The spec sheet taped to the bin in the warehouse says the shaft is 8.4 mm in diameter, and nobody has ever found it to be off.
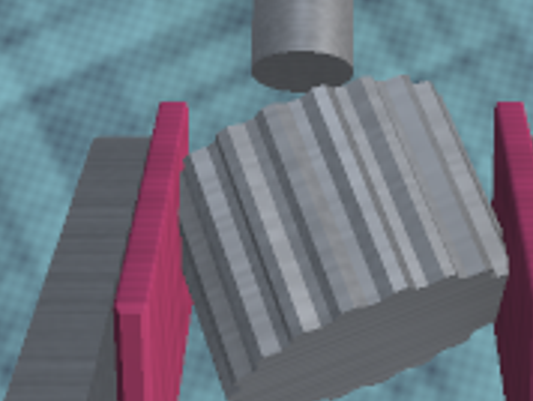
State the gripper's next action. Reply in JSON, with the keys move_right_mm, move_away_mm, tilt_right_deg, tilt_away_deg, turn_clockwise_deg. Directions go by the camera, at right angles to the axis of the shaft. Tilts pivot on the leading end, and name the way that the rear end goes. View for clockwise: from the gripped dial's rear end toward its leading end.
{"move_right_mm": -0.1, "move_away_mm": 0.1, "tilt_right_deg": -21, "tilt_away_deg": 1, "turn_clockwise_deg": 0}

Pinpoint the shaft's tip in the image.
(302, 72)

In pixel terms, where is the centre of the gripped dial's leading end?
(302, 153)

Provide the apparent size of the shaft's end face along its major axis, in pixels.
102 px

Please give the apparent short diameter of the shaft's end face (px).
42 px

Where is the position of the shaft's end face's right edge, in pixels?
(353, 72)

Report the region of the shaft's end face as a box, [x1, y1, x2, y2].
[251, 51, 353, 92]

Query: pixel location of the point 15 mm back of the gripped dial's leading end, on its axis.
(371, 327)

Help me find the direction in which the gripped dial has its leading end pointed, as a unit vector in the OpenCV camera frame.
[-0.36, -0.81, 0.47]

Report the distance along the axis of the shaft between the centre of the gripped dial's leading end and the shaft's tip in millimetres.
7 mm

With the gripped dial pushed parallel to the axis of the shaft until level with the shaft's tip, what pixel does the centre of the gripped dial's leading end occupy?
(303, 72)

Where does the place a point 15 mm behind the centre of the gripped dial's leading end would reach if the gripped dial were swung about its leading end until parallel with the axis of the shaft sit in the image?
(300, 341)
